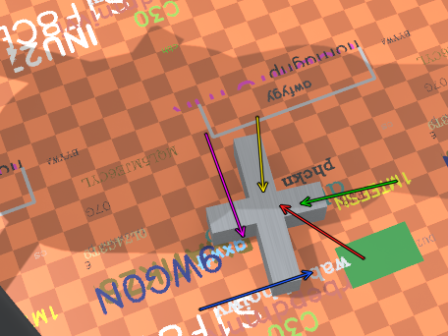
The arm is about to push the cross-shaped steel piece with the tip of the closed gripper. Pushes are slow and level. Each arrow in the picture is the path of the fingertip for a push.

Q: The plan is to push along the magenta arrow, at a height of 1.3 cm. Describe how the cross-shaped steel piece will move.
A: It slides, and turns counterclockwise by about 30° (seen from above).
